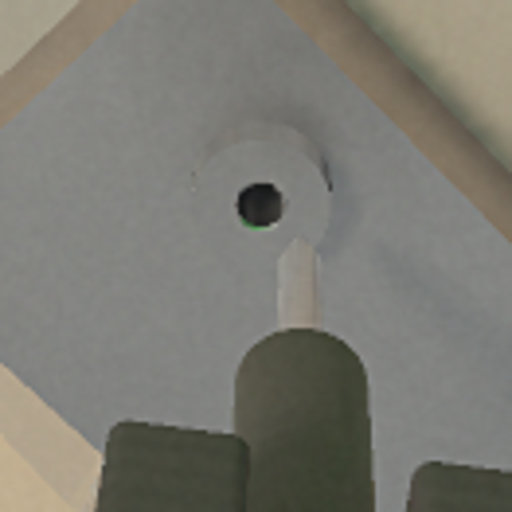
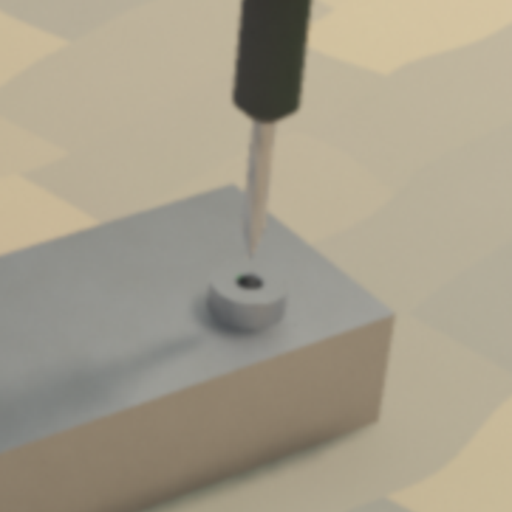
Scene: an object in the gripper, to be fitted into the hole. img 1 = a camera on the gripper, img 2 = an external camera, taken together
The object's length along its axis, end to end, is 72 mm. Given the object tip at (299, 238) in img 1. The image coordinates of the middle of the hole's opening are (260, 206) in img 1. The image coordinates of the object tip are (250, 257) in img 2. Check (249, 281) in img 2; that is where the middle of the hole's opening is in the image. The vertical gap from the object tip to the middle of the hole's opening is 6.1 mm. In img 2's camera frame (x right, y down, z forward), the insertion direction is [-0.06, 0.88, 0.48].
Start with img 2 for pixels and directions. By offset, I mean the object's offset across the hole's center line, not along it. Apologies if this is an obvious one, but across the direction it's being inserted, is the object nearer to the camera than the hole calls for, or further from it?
nearer
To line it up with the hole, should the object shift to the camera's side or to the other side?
the other side
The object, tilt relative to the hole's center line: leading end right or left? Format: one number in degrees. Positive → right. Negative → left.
+1
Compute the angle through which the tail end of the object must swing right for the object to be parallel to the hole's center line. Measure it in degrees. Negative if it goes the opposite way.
+1
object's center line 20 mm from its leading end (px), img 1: (300, 353)
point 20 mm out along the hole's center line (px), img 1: (253, 310)
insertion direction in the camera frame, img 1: [0.02, -0.46, 0.89]
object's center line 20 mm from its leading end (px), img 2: (262, 135)
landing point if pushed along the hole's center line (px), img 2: (245, 293)
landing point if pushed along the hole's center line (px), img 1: (300, 208)
